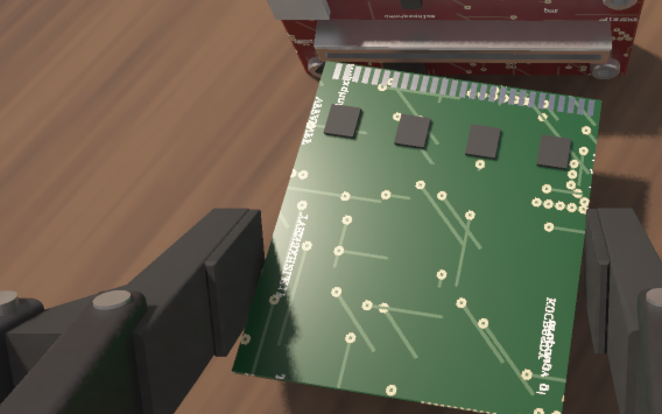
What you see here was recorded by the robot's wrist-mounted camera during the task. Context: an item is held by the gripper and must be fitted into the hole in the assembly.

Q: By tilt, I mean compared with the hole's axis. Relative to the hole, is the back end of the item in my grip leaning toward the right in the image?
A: No
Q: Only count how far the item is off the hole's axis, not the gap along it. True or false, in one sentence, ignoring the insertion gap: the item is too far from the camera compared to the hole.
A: False, it is not too far from the camera.
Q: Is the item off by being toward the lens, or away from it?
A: Toward the lens, 1.2 mm.
